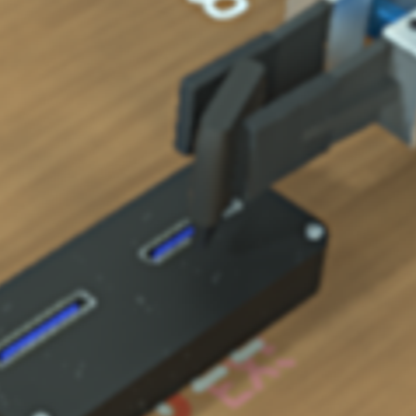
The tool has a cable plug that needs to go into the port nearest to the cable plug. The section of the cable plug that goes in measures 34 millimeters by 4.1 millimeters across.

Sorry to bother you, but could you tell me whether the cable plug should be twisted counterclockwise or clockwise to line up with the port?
Clockwise

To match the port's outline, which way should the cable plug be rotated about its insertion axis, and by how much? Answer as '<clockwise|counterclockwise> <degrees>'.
clockwise 22

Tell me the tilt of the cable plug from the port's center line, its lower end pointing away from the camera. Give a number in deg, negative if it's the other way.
0

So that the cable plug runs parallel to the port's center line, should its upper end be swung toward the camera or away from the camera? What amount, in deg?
0°

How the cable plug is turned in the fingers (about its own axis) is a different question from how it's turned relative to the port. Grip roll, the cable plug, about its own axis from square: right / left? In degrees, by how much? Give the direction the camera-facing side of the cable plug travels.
25° right
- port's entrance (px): (190, 228)
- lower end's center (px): (218, 212)
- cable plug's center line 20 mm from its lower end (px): (224, 158)
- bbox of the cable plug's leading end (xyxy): [189, 173, 246, 252]
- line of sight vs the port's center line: 47°
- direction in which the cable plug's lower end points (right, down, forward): [-0.02, 0.71, 0.71]
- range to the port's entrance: 61.9 cm
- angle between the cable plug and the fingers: 90°
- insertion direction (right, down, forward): [-0.02, 0.71, 0.71]
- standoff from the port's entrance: 6 mm
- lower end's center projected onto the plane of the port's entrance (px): (216, 229)
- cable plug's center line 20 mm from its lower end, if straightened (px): (224, 158)
